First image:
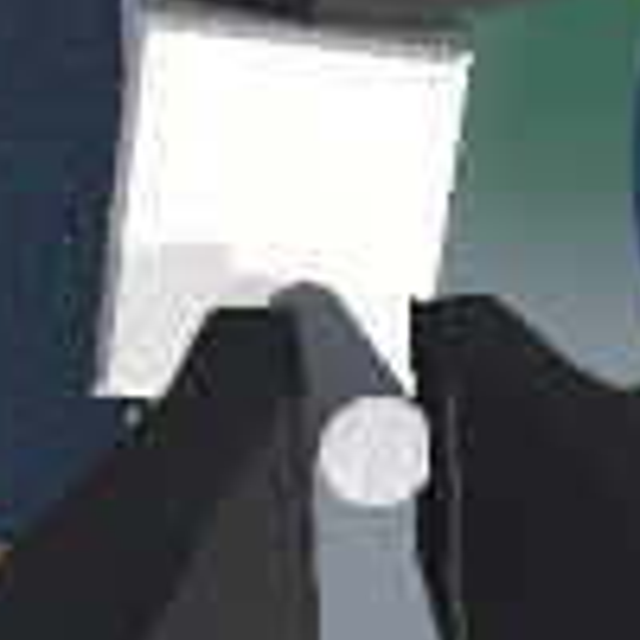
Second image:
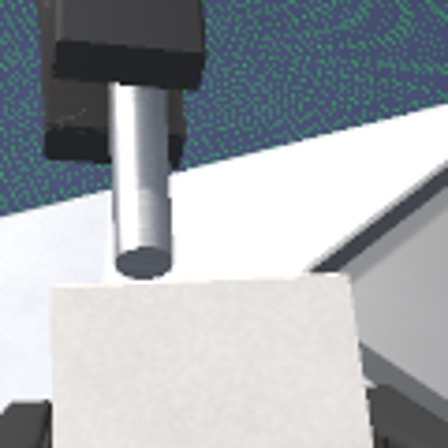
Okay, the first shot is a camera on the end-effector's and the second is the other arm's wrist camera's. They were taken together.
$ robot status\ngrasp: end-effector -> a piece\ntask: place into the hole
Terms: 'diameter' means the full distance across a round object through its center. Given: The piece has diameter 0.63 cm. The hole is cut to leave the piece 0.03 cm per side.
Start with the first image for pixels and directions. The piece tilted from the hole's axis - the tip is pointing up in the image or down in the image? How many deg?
0°
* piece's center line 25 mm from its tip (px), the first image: x=363, y=426
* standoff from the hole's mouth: 9 mm

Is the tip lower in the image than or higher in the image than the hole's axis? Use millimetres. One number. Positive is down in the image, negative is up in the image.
-2

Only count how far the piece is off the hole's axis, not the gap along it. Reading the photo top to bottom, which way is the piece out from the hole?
Toward the top
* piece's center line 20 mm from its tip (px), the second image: x=138, y=112
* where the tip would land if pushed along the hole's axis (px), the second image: x=147, y=335
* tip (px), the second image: x=144, y=263
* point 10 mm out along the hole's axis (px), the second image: x=127, y=270
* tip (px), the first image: x=304, y=326
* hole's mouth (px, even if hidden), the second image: x=130, y=349
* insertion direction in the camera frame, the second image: [0.05, 0.90, -0.44]
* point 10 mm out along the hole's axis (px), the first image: x=265, y=352

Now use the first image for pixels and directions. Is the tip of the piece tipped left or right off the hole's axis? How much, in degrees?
left, 3°

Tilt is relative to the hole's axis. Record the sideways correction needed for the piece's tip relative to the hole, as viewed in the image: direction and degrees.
Right, 3°
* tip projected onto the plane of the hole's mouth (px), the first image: x=294, y=298
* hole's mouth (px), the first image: x=257, y=319
